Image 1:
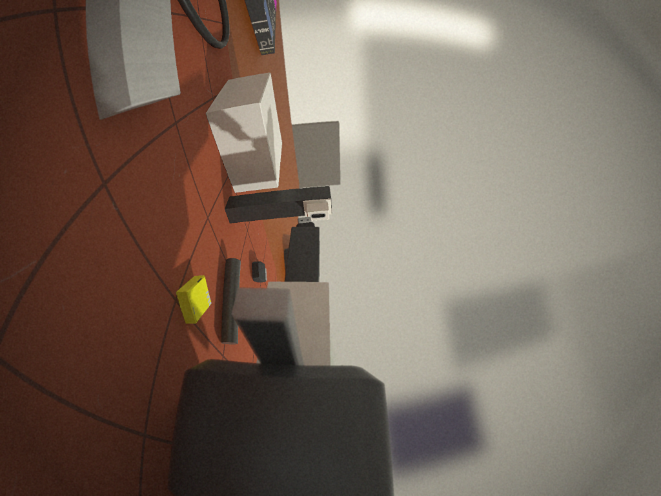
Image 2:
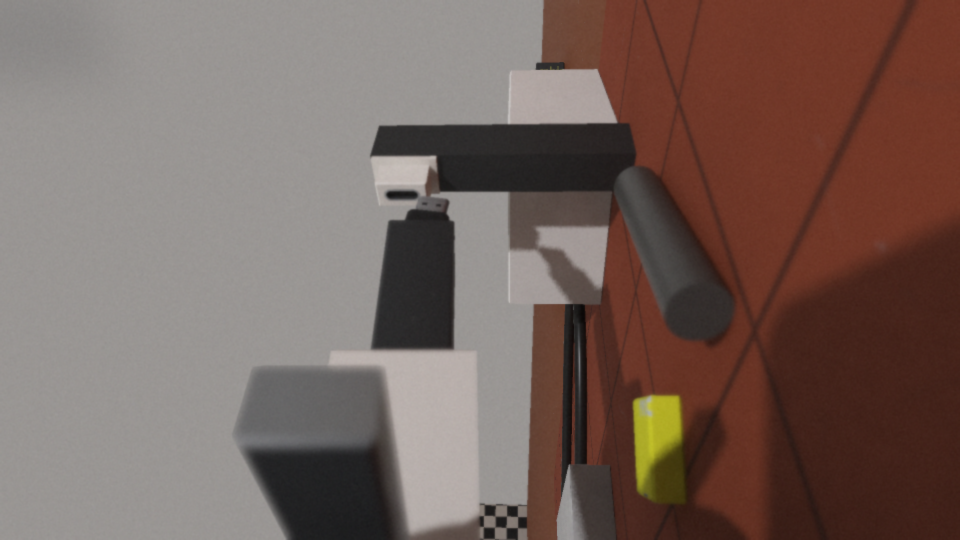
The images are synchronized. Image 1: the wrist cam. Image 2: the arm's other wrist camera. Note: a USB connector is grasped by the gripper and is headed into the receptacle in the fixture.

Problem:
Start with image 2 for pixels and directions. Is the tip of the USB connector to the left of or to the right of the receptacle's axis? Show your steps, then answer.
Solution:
Tip at [434, 200], receptacle at [402, 195]
Gap along the axis ≈ 1.9 mm
Pushed straight in, it lands at [434, 195]
Its miss has a component of 32.5 px to the right
Scale that way ≈ 3.78 px/mm
Offset = 32.5 / 3.78 = 8.6 mm
So: right
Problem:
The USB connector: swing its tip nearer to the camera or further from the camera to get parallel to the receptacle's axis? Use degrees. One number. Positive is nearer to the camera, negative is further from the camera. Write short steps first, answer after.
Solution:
If it were straight, the USB connector would be seen about 39° from end-on
It's seen about 41° from end-on
Its rear end leans 41 - 39 = 2° further from the camera, so its tip points nearer to the camera
So: -2
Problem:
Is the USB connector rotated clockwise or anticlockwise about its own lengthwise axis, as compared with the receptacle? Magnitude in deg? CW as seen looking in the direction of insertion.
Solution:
clockwise, 4°
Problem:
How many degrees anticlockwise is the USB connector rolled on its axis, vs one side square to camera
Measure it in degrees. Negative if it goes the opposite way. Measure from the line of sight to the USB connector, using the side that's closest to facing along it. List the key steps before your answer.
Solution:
Across its tip, its midline runs from [419, 198] to [449, 202]
Square to the camera, that would run from [419, 195] to [449, 205]
So it's rolled about 15° anticlockwise
So: +15
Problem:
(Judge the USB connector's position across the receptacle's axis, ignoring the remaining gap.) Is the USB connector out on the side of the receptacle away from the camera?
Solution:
No
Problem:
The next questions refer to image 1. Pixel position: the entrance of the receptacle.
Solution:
[318, 215]
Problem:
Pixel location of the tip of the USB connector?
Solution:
[304, 218]
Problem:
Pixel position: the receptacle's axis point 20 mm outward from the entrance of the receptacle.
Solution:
[319, 237]
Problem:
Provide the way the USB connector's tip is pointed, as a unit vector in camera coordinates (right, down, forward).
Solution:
[-0.18, -0.70, 0.70]
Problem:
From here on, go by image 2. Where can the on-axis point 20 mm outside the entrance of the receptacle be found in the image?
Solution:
[390, 246]
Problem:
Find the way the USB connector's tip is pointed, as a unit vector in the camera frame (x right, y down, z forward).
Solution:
[0.14, -0.71, 0.69]
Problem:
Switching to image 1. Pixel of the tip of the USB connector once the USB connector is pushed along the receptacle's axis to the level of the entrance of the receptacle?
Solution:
[304, 216]
